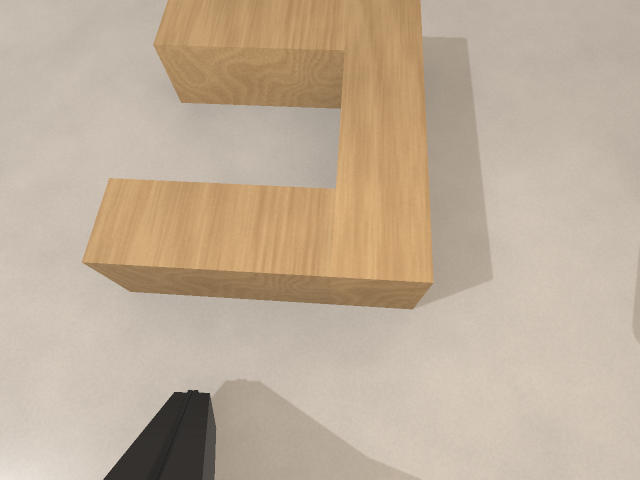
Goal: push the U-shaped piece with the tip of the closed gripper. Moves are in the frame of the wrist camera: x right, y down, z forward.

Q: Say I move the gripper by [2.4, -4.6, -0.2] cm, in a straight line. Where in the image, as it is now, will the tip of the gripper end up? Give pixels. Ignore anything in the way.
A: [285, 237]

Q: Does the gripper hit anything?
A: Yes.

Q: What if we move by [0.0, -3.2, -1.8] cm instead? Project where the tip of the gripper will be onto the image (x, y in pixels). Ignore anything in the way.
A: [172, 301]

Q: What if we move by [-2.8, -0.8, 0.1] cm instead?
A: [96, 375]

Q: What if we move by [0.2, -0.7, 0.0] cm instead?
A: [202, 379]

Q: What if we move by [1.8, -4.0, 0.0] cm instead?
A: [264, 261]
